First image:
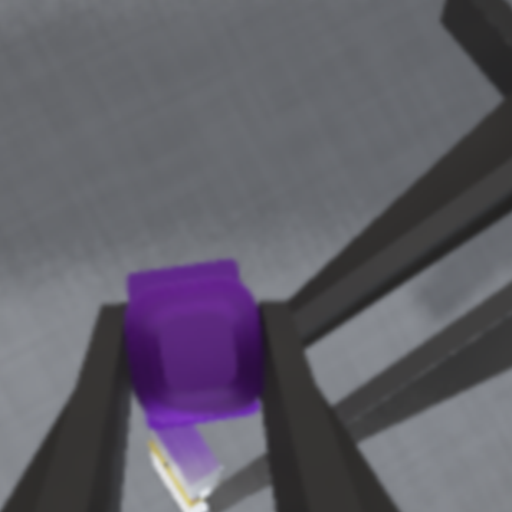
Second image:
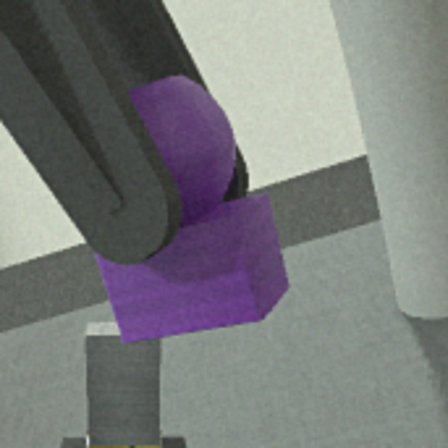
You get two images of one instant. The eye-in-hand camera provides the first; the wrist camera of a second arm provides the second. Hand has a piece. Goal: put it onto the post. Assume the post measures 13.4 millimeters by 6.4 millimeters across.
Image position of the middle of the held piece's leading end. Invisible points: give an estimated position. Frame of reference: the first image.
(188, 338)
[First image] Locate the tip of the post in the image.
(184, 443)
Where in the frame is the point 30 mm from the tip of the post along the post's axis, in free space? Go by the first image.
(182, 410)
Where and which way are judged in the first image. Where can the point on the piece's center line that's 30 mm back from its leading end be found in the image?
(196, 349)
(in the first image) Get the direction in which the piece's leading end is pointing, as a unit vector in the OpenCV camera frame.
[-0.06, 0.01, 1.00]
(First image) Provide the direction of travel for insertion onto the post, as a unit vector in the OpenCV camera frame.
[-0.02, 0.32, 0.95]
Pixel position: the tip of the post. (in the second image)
(123, 329)
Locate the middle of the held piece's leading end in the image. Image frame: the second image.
(206, 315)
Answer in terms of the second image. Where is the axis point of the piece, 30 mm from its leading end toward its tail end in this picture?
(157, 132)
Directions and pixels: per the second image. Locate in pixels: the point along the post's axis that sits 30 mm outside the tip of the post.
(122, 157)
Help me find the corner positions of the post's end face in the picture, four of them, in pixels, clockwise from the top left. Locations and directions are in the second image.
(86, 322), (159, 322), (160, 335), (85, 336)
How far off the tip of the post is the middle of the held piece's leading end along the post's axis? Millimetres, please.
6.3 mm
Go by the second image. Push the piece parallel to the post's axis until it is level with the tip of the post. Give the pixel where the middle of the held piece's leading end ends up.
(205, 350)
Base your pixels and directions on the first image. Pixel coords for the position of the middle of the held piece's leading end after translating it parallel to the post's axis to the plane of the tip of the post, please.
(189, 347)
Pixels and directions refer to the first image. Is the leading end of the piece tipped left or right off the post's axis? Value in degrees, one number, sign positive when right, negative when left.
-2
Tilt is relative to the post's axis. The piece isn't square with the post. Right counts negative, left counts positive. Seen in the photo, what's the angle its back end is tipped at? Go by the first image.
-2°
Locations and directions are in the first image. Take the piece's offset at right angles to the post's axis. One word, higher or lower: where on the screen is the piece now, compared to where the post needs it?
higher
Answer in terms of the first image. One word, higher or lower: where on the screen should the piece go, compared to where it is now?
lower
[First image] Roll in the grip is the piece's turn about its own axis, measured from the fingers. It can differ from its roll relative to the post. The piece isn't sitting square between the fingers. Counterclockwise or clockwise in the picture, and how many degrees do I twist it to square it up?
Clockwise, 7°
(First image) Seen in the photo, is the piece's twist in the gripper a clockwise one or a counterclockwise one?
It's a counterclockwise twist.
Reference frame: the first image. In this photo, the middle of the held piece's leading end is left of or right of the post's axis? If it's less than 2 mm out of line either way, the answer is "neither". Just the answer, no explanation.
neither
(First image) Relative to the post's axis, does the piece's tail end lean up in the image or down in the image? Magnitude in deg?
down, 18°
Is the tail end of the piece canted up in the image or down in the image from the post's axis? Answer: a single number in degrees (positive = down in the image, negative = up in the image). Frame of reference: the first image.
18
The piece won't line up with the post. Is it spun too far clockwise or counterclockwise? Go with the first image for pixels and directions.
It's spun 24° too far clockwise.
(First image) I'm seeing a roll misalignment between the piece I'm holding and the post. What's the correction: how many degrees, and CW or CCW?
24° CCW
